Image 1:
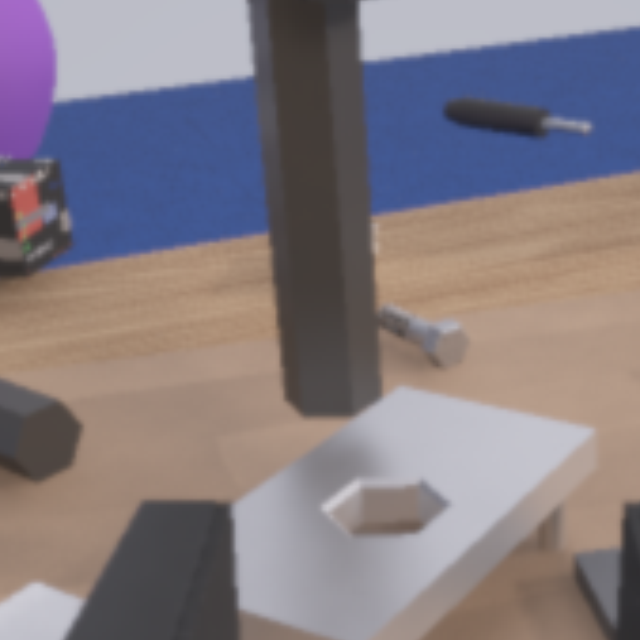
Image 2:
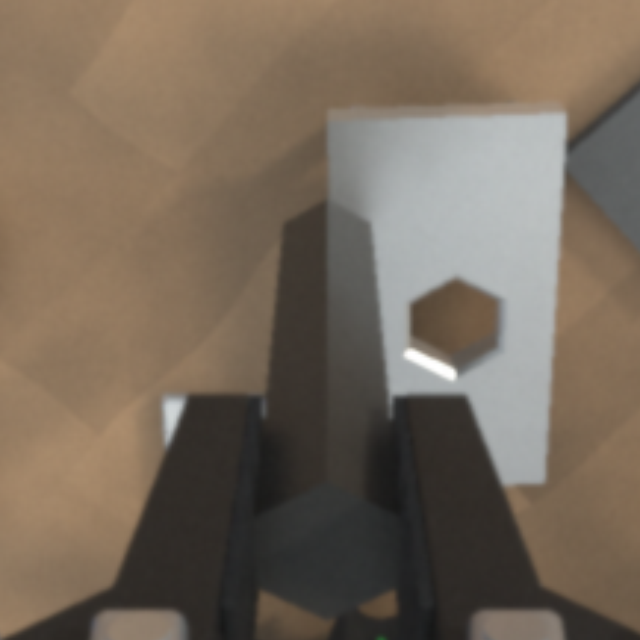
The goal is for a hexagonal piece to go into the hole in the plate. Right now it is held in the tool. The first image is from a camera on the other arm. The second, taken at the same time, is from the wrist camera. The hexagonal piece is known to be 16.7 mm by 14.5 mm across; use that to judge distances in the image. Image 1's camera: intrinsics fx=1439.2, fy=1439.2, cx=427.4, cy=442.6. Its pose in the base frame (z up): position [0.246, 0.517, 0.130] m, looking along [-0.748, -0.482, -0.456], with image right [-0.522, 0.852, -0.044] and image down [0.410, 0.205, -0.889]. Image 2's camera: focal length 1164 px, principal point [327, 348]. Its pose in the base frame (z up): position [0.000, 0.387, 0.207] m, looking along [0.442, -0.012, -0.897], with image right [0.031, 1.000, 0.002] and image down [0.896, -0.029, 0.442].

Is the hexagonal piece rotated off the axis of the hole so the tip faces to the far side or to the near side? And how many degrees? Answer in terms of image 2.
1° to the far side

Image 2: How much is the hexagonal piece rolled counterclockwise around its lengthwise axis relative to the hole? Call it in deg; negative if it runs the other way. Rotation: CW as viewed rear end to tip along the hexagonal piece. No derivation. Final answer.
-2

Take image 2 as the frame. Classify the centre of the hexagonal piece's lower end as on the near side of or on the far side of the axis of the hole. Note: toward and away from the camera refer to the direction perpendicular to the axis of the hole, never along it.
near side

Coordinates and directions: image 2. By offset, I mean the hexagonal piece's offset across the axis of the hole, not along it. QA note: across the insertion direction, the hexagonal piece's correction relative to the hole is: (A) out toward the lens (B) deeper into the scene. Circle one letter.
B
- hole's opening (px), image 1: [386, 506]
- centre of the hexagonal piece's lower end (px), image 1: [333, 399]
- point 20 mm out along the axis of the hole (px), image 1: [378, 388]
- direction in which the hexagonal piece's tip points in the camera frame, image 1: [0.04, 0.89, 0.45]
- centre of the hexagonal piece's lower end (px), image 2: [327, 247]
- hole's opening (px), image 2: [455, 328]
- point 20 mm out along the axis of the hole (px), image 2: [467, 381]
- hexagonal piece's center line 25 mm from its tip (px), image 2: [327, 307]
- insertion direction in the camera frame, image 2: [0.00, -0.44, 0.90]
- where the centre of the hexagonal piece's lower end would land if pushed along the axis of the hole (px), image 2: [327, 234]
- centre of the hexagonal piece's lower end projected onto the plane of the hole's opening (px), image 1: [335, 429]
